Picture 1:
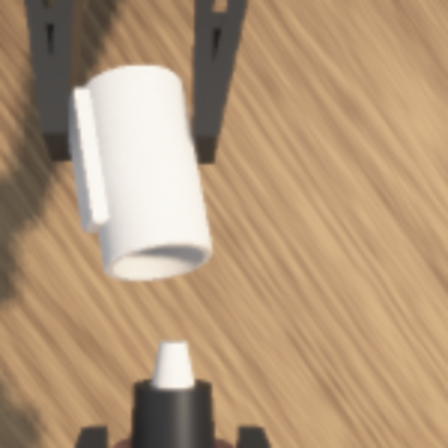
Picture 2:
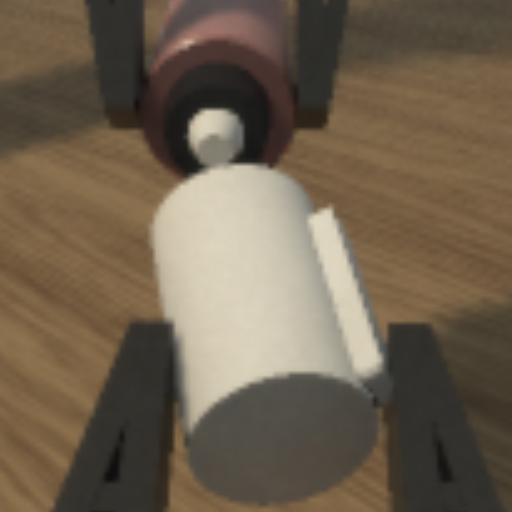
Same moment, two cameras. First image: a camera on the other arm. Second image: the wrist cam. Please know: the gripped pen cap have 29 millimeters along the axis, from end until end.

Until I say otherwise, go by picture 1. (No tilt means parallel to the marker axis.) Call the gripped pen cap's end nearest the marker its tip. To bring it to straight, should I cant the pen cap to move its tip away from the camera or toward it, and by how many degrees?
Tip away from the camera, 21°

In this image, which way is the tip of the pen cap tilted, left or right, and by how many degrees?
Right, 9 degrees

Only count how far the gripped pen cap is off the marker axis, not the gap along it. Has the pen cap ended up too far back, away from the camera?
Yes

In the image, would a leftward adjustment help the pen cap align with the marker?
No
